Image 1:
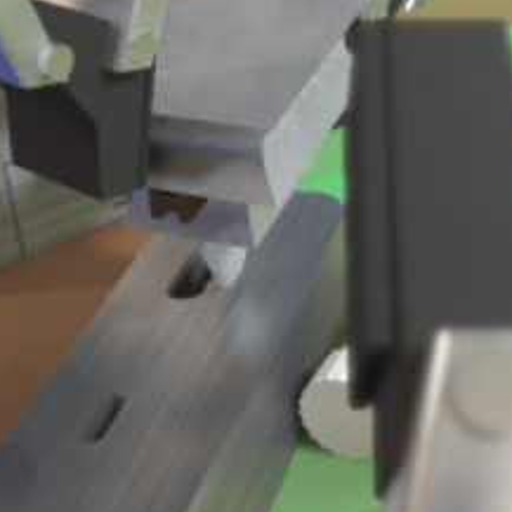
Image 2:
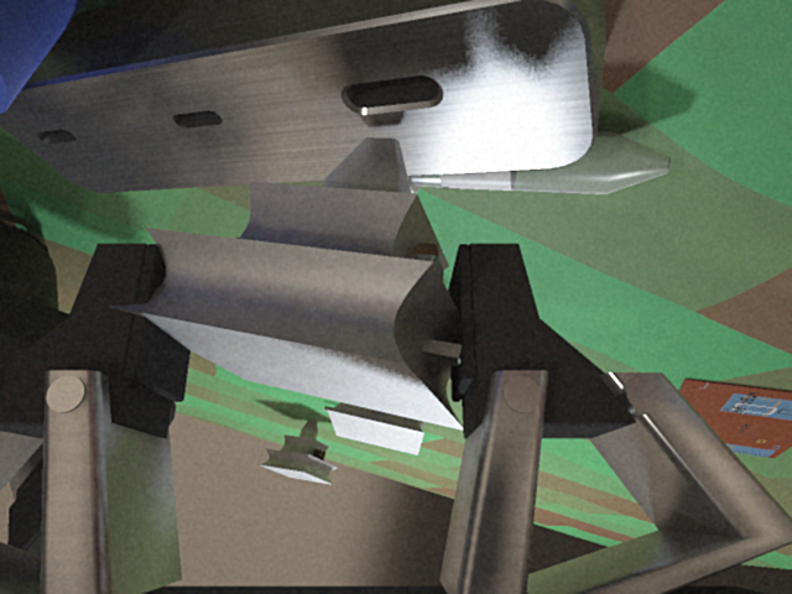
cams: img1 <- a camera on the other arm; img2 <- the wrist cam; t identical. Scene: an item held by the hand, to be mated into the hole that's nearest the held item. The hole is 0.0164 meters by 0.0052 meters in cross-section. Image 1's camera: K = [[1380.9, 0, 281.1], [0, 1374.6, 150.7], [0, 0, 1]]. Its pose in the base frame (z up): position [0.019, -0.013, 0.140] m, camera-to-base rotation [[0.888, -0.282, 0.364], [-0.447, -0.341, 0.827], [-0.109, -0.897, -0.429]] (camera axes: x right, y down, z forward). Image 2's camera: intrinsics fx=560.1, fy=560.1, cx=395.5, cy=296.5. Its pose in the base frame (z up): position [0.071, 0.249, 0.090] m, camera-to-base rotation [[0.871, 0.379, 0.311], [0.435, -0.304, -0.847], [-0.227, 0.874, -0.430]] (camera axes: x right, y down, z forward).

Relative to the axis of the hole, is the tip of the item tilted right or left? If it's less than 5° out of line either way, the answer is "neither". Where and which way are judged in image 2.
neither
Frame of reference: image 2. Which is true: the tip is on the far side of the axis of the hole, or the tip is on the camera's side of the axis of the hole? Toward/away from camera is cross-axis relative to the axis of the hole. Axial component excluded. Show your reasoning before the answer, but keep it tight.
Image 2: tip at [381, 141], hole at [390, 95]
Image 1: tip at [231, 276], hole at [197, 271]
Let g be the gap along the axis, d the offset away from image 2's camera, and s the offset to the right in image 2
s ≈ 0.9 mm
In image 2 it looks 7.6 mm out along the axis: 0.72 g + 0.7 d = 7.6
In image 1 it looks -1.6 mm out along the axis: 0.87 g - 0.42 d + 0.26 s = -1.6
Solving: g = 2.1 mm, d = 8.7 mm
So: Far side
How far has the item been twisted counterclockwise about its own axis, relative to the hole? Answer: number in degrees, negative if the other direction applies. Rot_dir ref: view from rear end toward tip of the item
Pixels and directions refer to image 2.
-5
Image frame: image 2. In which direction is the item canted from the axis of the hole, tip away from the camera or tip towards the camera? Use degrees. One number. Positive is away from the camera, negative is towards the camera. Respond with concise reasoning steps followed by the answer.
Tip at [381, 141]
30 mm back along its center line: [329, 296]
If it were straight, that would be at [335, 290]
The difference has a component of 8.4 px away from the camera
At about 2.63 px/mm, that's 8.4 / 2.63 = 3.2 mm
Its rear end leans asin(3.2 / 30) = 6° that way, so its tip points towards the camera
So: -6
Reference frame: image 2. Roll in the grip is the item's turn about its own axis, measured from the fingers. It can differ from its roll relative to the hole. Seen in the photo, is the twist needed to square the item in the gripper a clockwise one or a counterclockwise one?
It's a clockwise twist.
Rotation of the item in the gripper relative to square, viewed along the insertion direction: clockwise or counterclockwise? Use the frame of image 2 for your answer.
Counterclockwise
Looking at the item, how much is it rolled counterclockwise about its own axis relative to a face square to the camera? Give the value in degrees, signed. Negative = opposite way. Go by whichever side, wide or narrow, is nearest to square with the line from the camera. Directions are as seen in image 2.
+30
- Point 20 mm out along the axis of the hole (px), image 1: [180, 167]
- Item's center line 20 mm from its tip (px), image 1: [222, 173]
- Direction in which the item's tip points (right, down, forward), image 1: [0.05, 0.86, 0.51]
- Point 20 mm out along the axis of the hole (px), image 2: [359, 193]
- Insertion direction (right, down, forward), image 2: [0.23, -0.87, 0.43]
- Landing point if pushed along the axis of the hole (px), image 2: [384, 132]
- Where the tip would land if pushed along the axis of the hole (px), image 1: [232, 287]
